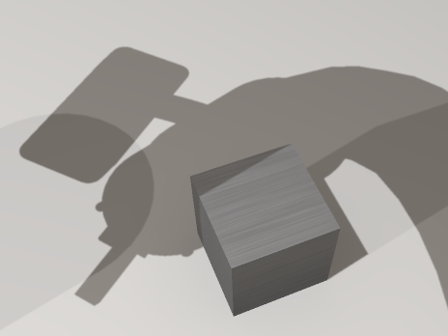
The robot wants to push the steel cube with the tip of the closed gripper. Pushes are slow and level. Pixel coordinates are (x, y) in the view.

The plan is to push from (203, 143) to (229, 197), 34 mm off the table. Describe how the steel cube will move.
It slides, and turns counterclockwise by about 25° (seen from above).
